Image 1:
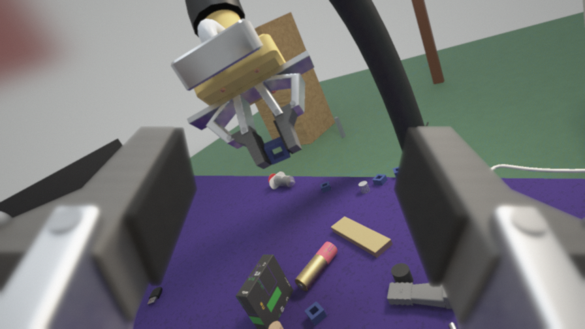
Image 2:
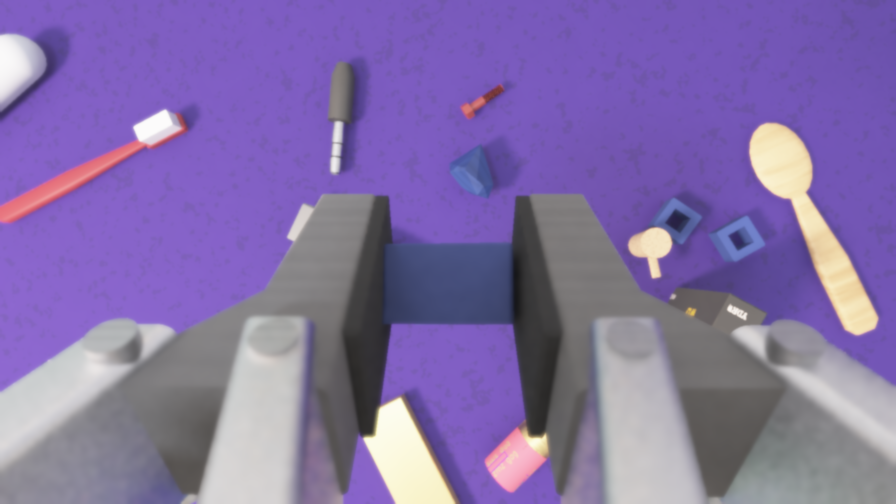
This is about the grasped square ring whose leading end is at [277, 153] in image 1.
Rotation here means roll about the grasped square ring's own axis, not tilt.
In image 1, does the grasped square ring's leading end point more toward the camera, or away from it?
Toward
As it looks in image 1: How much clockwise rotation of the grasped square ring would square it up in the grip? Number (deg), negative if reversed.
-5
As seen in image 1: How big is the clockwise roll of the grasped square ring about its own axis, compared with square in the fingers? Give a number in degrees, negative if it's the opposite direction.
5
